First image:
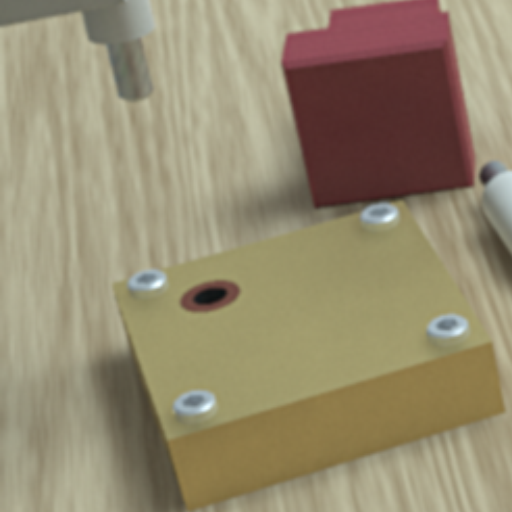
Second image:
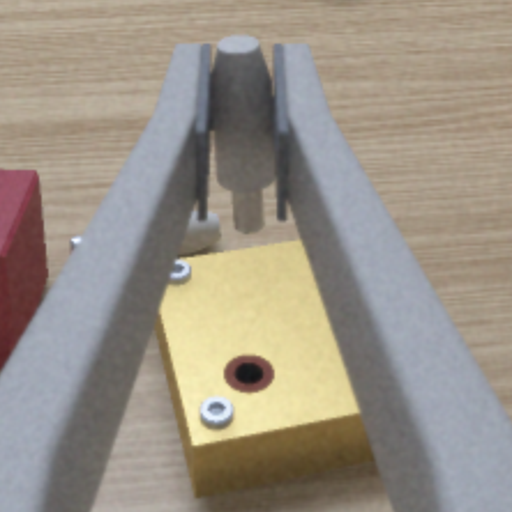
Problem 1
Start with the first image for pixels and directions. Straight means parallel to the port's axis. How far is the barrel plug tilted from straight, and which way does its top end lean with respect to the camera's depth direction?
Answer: 3 degrees, top end away from the camera

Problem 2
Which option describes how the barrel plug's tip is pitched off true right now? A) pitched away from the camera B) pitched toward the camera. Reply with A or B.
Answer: B

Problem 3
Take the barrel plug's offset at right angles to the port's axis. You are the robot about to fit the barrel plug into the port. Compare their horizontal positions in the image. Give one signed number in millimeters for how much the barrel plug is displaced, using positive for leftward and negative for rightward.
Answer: +3.1 mm

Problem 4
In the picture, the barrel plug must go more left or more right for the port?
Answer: More right

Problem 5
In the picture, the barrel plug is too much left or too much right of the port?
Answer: Too much left
